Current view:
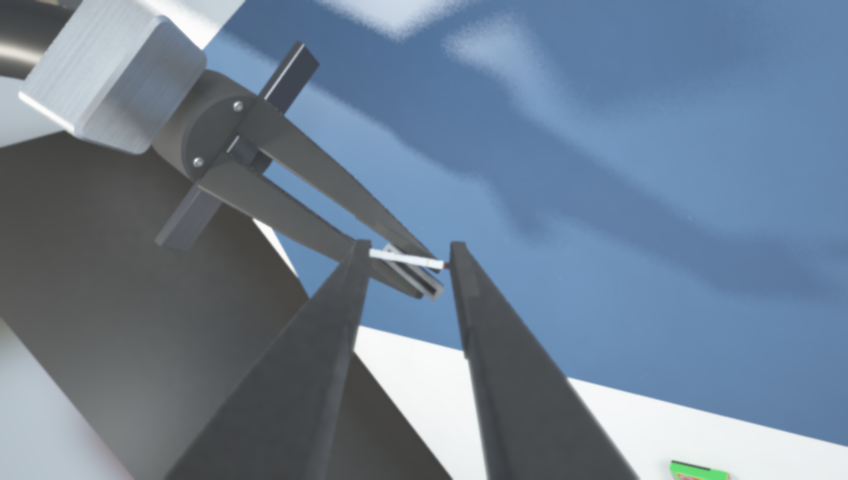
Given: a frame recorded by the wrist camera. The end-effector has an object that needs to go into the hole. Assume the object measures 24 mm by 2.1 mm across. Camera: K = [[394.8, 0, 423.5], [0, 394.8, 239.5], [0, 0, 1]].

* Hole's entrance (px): [411, 272]
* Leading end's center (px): [428, 261]
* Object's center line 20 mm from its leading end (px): [414, 259]
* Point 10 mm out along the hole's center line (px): [408, 273]
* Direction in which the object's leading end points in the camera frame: [0.23, 0.08, 0.97]
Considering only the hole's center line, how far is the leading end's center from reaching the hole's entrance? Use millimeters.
Unclear when looking along the axis: probably 0 to 10 mm. A side view would help.
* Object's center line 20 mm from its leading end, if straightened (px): [426, 262]
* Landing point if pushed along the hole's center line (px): [428, 261]
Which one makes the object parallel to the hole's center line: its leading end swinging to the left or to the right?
Left
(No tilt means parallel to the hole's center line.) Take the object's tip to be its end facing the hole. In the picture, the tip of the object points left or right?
right
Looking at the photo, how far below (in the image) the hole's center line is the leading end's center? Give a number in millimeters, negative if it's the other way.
-4.3
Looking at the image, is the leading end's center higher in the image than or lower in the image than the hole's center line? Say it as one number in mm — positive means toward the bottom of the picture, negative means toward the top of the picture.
-4.3
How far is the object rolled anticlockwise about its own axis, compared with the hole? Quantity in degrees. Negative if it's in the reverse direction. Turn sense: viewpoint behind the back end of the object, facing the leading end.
29.9
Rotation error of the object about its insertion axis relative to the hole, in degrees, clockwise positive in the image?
-29.9
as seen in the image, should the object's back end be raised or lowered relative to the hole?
it should be lowered.
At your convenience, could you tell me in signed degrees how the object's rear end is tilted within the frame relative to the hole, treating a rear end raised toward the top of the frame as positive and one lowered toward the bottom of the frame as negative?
+2.3°
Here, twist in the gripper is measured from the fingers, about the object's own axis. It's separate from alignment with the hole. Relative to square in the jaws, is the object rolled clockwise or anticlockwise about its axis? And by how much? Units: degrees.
8.9 deg clockwise
